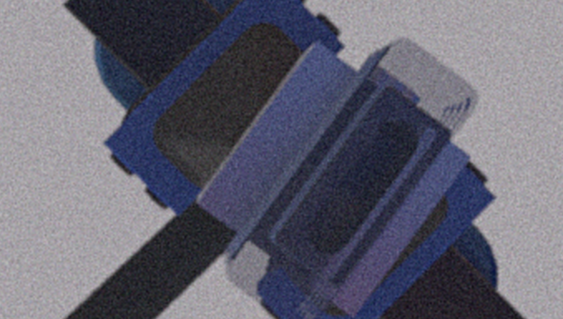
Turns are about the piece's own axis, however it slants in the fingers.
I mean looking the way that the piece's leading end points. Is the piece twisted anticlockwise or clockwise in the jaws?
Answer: Clockwise
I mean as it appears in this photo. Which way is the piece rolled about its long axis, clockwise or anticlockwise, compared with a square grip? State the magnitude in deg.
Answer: Anticlockwise, 8°
